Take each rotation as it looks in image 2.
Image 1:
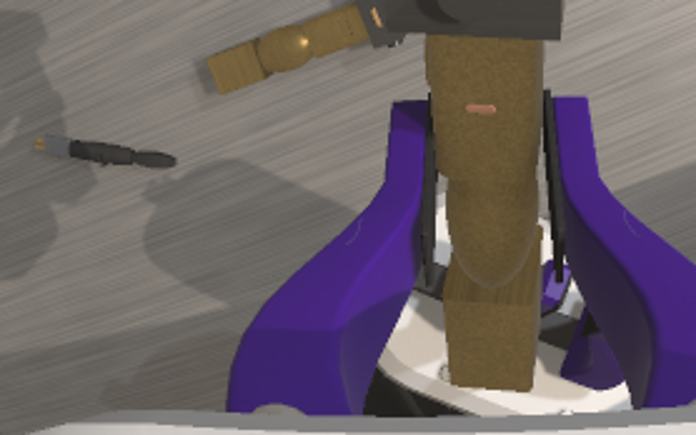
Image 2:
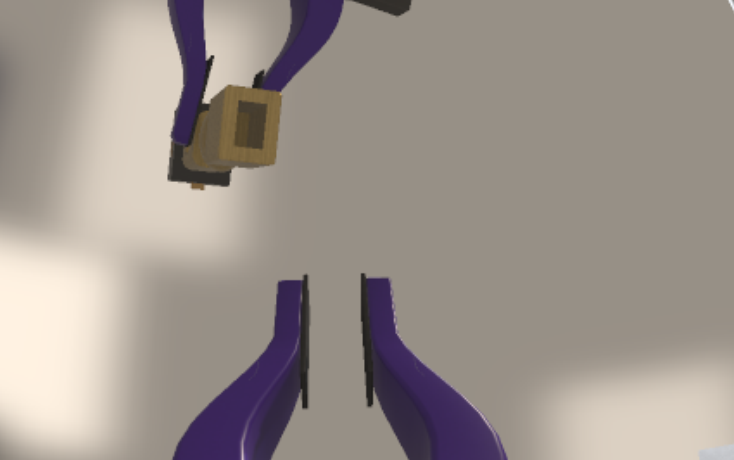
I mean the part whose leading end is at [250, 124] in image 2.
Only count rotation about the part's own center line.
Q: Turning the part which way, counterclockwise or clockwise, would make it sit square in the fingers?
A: clockwise
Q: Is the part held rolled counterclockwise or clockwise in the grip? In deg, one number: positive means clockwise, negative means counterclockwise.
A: -8
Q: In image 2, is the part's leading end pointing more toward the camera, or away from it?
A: toward
